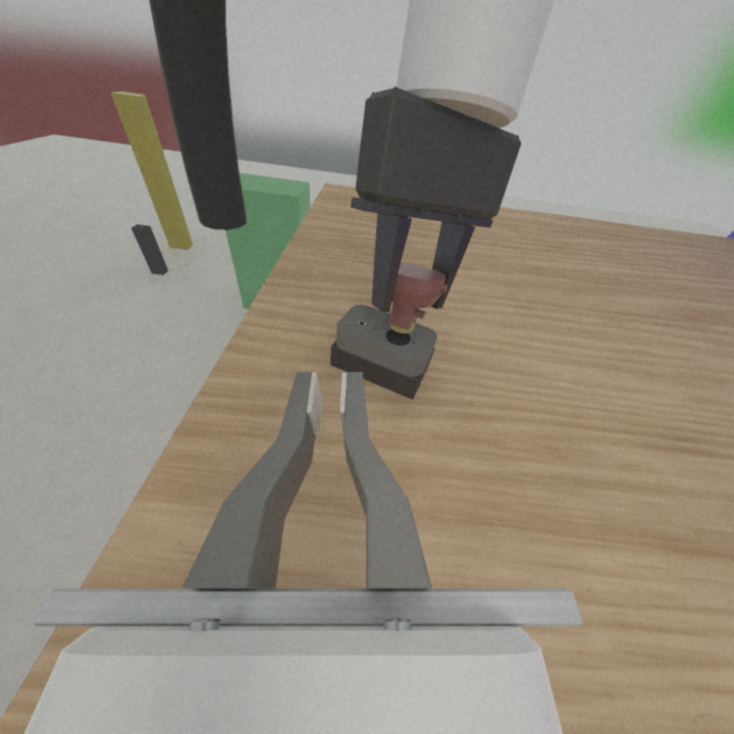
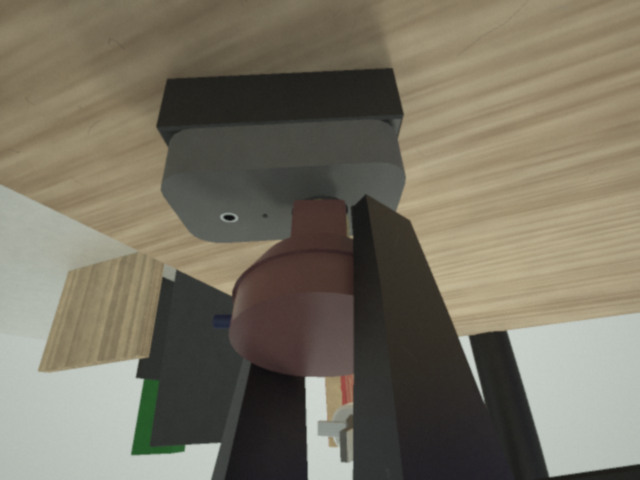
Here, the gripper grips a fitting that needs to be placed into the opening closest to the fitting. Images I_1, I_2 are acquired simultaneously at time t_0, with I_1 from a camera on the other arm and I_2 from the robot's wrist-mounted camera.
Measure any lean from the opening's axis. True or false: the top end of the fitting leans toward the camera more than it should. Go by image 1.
False

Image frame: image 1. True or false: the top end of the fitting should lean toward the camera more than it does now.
True

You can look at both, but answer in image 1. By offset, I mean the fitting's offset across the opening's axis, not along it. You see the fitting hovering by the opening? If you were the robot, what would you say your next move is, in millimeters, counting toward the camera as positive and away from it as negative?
+4.8 mm

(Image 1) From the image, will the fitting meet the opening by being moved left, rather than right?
Yes

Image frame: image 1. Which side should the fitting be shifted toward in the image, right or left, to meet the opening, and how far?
Left, 1.0 mm
